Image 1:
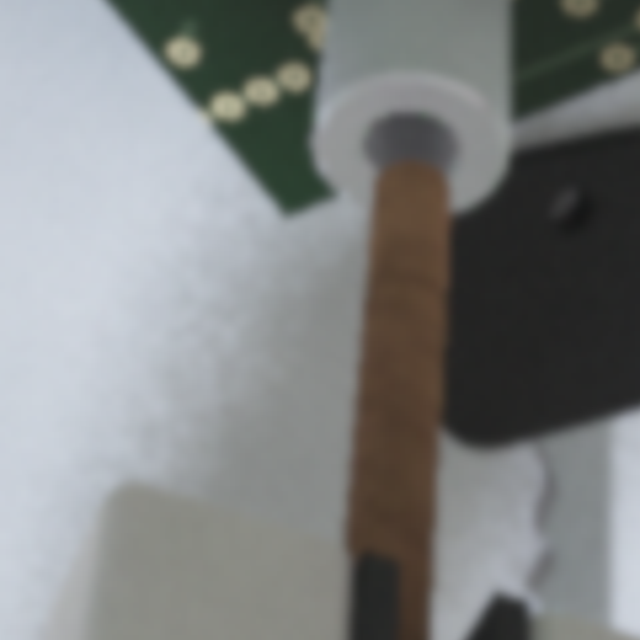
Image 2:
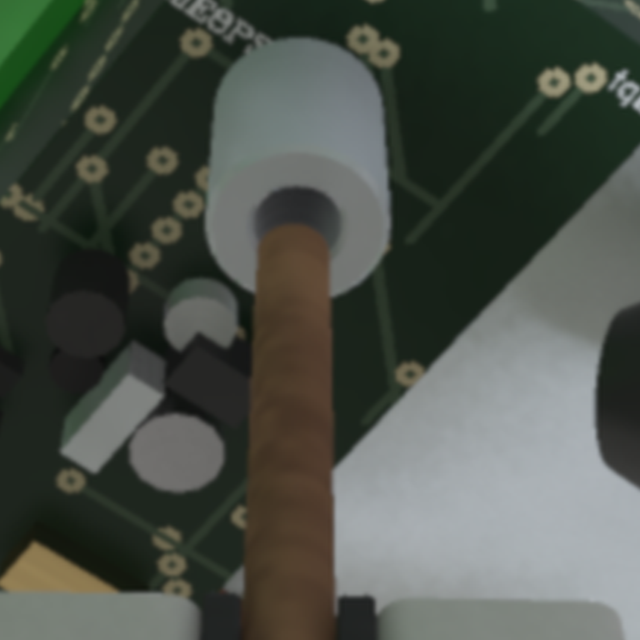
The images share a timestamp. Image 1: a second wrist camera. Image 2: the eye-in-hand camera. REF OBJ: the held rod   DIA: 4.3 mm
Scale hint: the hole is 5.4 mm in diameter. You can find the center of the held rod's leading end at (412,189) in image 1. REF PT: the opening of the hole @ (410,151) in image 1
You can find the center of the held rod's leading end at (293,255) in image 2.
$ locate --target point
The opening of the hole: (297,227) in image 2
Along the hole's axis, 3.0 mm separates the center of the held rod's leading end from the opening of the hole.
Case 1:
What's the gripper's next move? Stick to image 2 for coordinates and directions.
It's lined up and straight, so guide it straight in.
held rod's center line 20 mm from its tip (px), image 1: (393,474)
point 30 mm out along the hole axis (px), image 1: (381,592)
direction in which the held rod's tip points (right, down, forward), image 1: [0.06, -0.56, 0.83]
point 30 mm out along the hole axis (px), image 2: (294,565)
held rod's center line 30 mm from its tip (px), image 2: (289,608)
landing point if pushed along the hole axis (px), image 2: (293,228)
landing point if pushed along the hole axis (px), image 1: (414,152)
